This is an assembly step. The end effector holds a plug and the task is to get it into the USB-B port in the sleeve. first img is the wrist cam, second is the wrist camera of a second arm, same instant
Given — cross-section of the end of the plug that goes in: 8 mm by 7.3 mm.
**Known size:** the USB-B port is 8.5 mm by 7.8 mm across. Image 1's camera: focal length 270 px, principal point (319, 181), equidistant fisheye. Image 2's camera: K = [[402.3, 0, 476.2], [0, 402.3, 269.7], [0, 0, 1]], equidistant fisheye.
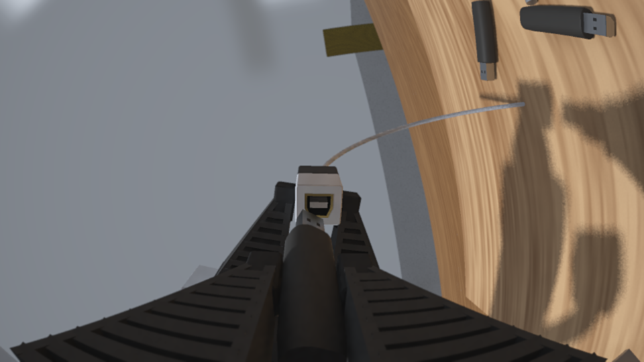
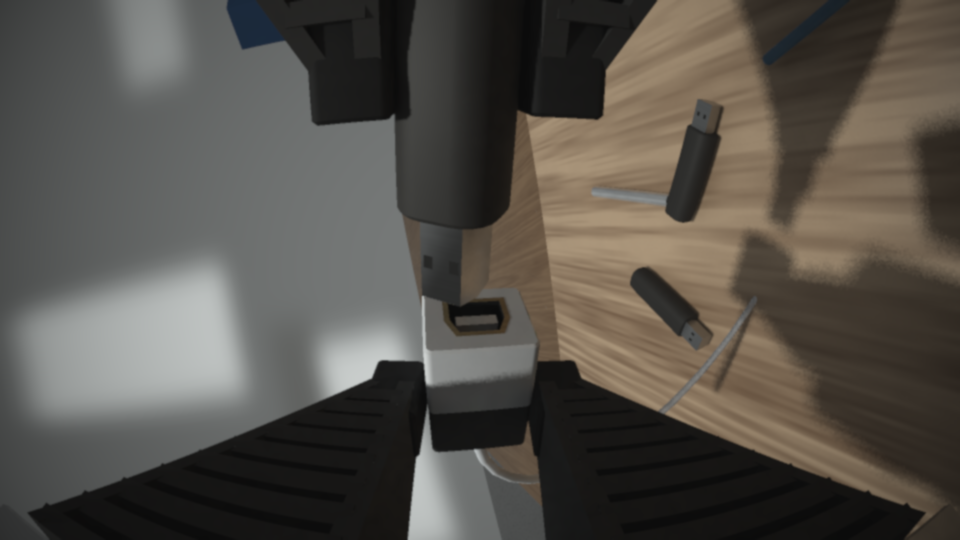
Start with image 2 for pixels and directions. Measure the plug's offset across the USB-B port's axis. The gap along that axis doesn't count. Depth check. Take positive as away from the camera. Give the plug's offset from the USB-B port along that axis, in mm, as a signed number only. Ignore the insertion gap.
-3.3
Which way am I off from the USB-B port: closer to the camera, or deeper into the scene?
Closer to the camera.
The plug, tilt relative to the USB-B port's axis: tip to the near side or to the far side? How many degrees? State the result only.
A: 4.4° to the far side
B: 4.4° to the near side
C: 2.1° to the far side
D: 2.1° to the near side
C
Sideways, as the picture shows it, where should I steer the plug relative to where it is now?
Further right
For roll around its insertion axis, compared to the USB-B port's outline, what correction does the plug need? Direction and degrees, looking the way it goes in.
Counterclockwise 28.8°
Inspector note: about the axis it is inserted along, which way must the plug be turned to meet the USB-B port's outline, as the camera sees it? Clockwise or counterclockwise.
counterclockwise
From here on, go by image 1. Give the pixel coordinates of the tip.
(307, 221)
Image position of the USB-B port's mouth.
(318, 205)
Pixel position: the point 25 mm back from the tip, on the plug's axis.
(309, 269)
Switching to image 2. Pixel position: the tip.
(452, 288)
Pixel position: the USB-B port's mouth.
(476, 315)
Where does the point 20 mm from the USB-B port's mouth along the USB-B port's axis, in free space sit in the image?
(479, 191)
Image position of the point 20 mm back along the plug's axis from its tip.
(455, 145)
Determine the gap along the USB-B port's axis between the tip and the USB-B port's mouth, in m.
0.0070
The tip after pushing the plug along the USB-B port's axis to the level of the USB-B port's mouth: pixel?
(452, 328)
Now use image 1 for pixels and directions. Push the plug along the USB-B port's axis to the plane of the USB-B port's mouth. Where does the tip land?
(307, 212)
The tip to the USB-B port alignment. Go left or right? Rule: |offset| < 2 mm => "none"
Right
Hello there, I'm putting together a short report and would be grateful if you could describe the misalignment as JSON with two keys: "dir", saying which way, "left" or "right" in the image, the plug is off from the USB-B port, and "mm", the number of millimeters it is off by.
{"dir": "left", "mm": 4.0}
